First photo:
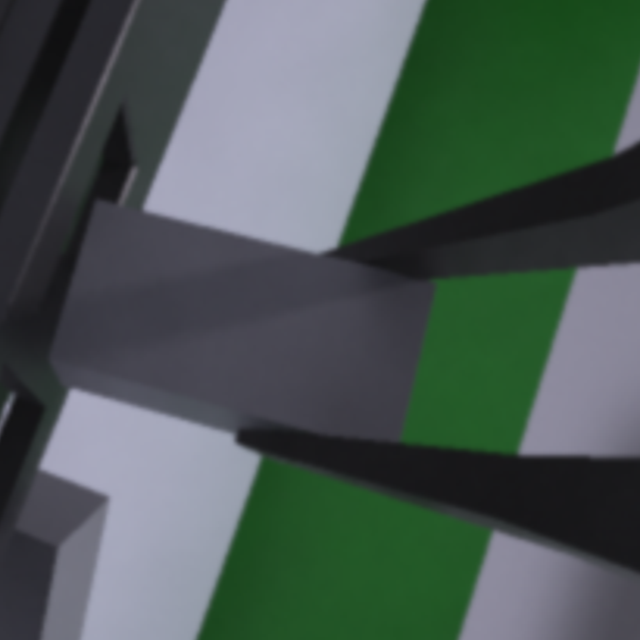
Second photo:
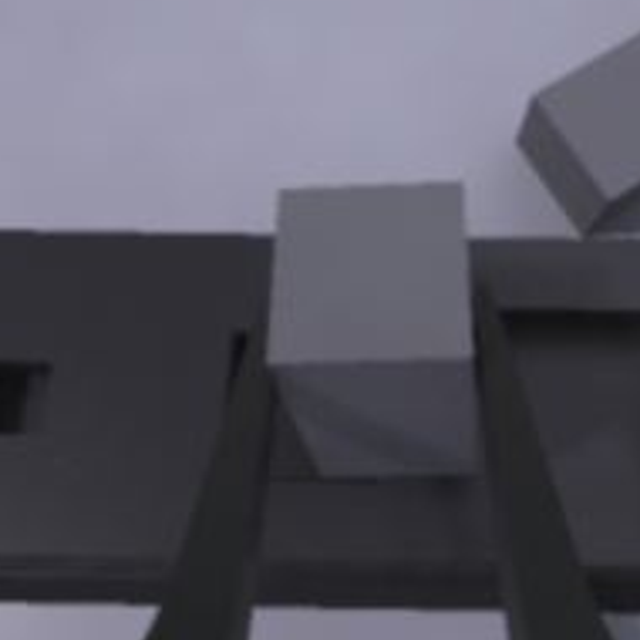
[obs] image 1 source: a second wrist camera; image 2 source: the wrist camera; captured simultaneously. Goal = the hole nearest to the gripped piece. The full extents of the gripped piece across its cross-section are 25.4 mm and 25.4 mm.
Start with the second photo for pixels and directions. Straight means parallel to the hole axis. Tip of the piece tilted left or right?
Right
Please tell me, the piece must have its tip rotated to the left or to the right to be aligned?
To the left.
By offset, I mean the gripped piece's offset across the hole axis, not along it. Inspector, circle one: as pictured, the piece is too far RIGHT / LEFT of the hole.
Right
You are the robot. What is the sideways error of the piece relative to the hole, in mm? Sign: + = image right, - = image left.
+16.7 mm
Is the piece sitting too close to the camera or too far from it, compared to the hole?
Too close
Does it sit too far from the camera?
No.
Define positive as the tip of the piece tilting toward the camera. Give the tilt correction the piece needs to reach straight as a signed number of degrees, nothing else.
-4.8
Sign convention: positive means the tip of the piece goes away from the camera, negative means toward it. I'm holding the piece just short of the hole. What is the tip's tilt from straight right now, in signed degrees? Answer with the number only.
-4.8
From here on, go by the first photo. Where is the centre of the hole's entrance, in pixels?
[103, 203]
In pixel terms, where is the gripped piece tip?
[78, 299]
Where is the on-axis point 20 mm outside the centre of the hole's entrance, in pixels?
[218, 240]
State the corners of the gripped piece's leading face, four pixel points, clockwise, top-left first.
[96, 199], [103, 250], [62, 386], [48, 358]
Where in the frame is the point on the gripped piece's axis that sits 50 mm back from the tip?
[389, 381]
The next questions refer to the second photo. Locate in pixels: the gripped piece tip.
[397, 401]
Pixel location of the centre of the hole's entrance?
[301, 401]
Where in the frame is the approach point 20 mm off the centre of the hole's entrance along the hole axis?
[293, 367]
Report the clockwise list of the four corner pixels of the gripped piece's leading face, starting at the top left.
[327, 335], [467, 330], [475, 473], [322, 477]
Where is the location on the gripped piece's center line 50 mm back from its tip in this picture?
[370, 269]
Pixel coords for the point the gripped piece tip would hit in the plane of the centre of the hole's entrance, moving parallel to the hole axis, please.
[397, 404]
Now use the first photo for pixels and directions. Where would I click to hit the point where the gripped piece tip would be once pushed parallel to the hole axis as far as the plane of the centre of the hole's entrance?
[65, 294]
